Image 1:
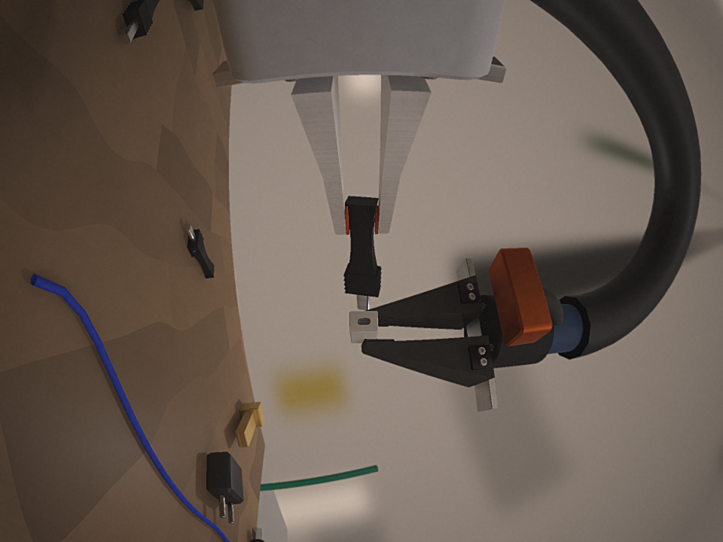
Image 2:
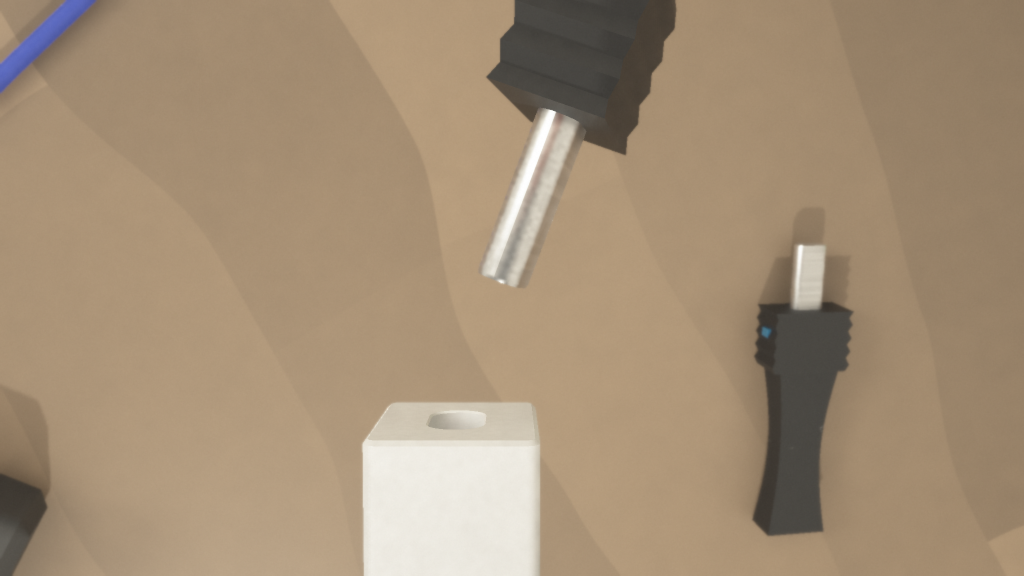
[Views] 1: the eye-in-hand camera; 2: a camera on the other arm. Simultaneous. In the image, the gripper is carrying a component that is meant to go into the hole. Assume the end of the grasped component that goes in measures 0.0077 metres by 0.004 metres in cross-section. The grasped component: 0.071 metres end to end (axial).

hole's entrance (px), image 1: [363, 321]
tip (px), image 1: [363, 307]
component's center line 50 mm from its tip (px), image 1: [362, 238]
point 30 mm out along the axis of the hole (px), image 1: [363, 301]
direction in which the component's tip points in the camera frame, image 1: [0.01, 0.78, 0.63]
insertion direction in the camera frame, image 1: [0.01, 0.50, 0.86]
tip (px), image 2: [502, 280]
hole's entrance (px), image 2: [456, 419]
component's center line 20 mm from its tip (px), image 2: [582, 69]
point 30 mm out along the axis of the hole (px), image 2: [455, 82]
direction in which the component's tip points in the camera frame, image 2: [-0.35, 0.93, 0.06]
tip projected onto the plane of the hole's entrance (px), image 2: [502, 419]
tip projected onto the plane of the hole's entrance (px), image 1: [363, 315]
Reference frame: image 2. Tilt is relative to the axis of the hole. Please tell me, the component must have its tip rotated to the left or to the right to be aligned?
To the right.
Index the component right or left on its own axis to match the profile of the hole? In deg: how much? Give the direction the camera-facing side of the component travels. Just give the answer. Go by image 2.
right, 12°
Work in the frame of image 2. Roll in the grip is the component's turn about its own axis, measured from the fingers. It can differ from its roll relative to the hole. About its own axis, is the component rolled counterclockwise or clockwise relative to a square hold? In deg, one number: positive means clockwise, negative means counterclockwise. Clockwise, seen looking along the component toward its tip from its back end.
12
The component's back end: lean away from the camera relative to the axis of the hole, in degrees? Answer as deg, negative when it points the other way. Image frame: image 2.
-1
